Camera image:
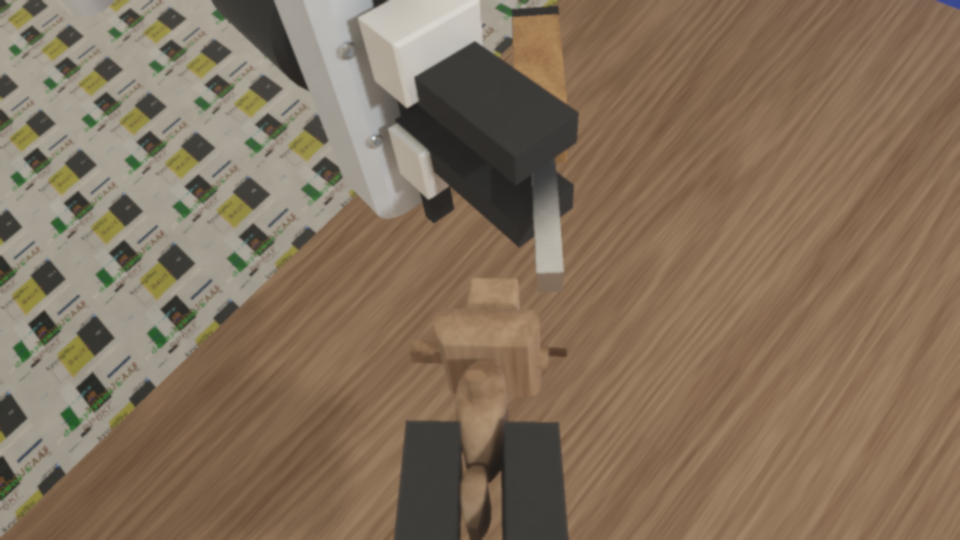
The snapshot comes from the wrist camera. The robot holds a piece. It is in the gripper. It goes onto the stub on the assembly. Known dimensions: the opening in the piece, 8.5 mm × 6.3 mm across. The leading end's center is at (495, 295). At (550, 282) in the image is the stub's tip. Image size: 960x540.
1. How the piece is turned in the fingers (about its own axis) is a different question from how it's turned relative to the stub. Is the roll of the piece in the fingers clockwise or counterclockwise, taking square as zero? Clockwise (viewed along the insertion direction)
Counterclockwise
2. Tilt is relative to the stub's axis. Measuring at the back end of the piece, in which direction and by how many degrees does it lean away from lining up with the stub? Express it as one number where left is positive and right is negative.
+4°
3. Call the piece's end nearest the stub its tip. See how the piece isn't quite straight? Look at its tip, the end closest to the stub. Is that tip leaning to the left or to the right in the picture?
Right
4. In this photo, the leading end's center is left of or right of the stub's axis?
Left
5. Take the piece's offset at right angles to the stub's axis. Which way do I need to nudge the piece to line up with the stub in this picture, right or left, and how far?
Right, 12.5 mm
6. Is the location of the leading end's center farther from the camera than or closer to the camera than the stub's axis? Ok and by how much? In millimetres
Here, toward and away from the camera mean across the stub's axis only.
0.9 mm farther
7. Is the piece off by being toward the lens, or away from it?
Away from the lens, 0.9 mm.
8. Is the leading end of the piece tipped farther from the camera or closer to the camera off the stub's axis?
Farther
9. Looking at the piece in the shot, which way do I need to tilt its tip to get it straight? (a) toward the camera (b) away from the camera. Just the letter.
a
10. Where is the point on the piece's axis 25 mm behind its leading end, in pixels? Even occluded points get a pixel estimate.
(487, 390)
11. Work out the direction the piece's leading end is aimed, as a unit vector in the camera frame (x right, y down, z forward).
[0.09, -0.74, 0.66]
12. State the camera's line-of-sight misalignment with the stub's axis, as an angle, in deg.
58
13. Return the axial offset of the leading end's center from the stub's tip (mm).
2.7
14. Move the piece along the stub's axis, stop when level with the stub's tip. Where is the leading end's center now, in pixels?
(495, 286)
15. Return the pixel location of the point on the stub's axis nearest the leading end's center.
(550, 292)
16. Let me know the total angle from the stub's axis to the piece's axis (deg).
9
